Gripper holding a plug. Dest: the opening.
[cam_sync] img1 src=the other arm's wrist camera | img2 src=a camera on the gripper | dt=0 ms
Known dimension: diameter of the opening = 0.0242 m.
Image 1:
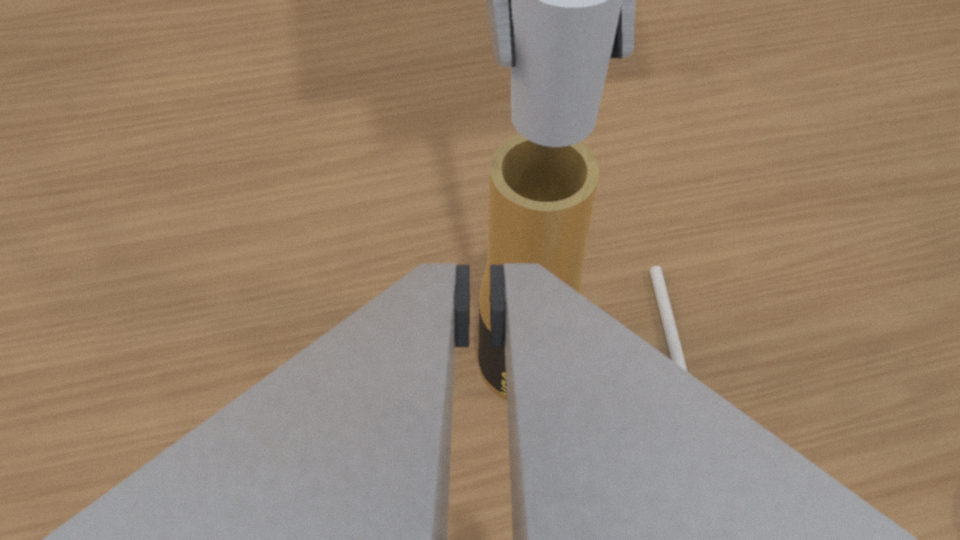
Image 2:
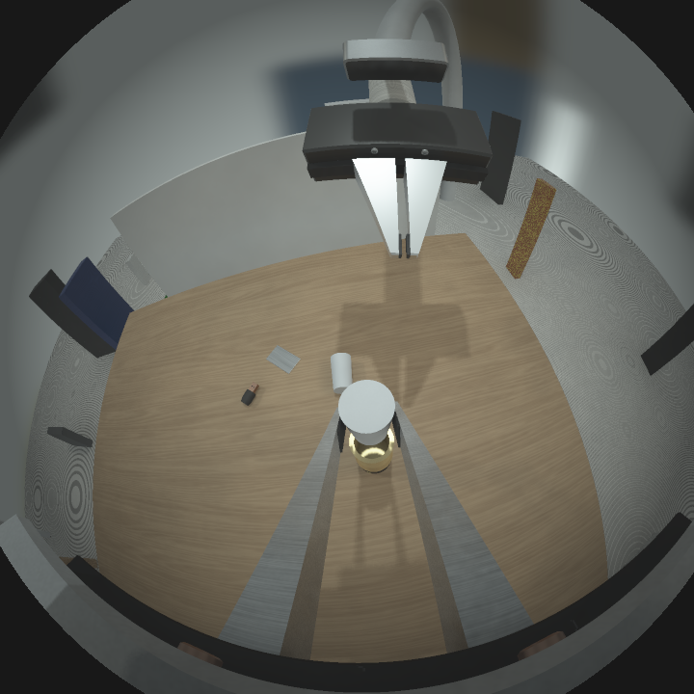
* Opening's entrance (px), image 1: [544, 169]
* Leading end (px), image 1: [553, 116]
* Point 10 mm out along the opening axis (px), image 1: [547, 144]
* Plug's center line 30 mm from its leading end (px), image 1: [564, 19]
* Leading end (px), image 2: [370, 427]
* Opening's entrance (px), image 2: [371, 441]
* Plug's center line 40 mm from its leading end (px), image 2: [366, 407]
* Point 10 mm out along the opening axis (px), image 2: [371, 438]
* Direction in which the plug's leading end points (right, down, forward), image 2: [0.09, 0.53, 0.84]
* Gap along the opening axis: 24.2 mm
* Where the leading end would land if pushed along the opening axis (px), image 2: [371, 435]
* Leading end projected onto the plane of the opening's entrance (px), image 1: [546, 180]

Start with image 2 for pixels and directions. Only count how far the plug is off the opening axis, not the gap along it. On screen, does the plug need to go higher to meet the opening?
No

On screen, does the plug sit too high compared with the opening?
Yes

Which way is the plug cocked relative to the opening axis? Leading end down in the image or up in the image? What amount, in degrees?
0.0°

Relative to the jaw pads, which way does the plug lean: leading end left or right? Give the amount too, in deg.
0.0°

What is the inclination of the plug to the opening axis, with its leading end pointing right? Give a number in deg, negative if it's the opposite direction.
0.0

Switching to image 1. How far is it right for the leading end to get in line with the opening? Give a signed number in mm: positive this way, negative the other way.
-0.9
